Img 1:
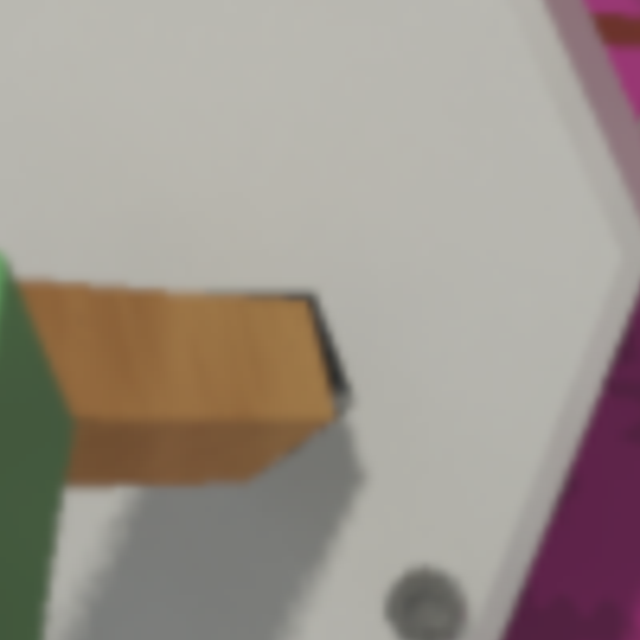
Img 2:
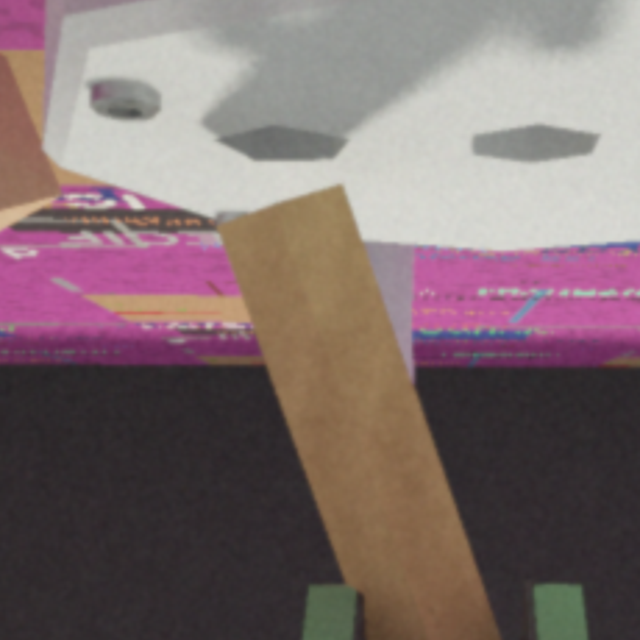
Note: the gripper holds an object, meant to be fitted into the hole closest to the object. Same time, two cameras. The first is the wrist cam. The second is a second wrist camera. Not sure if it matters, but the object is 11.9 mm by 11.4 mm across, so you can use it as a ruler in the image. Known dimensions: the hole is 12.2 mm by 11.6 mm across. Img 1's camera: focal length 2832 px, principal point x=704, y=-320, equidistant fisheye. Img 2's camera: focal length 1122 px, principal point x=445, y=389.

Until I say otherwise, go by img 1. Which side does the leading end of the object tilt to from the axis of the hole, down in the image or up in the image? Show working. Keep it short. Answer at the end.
Leading end at x=250, y=381
10 mm back along its center line: x=166, y=378
If it were straight, that would be at x=218, y=415
The difference has a component of 32.5 px up in the image
At about 16.83 px/mm, that's 32.5 / 16.83 = 1.9 mm
Its back end leans asin(1.9 / 10) = 11° that way, so its leading end points down in the image
=> Down

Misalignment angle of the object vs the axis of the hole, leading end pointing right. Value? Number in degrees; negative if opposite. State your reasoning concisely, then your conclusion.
Leading end at x=250, y=381
10 mm back along its center line: x=166, y=378
If it were straight, that would be at x=218, y=415
The difference has a component of 54.7 px left
At about 16.95 px/mm, that's 54.7 / 16.95 = 3.2 mm
Its back end leans asin(3.2 / 10) = 19° that way, so its leading end points right
=> +19
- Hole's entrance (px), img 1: x=260, y=373
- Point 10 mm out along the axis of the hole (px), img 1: x=230, y=406
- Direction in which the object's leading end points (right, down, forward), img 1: [0.35, 0.23, 0.91]
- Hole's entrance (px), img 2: x=285, y=145
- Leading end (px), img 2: x=281, y=204
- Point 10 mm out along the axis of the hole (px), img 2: x=284, y=255
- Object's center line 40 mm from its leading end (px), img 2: x=424, y=606
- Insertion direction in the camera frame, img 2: [0.00, -1.00, 0.06]
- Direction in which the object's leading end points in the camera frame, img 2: [-0.32, -0.94, -0.14]
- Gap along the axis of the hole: 5.3 mm
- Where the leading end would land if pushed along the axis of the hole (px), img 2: x=282, y=147
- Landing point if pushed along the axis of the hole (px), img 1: x=265, y=364
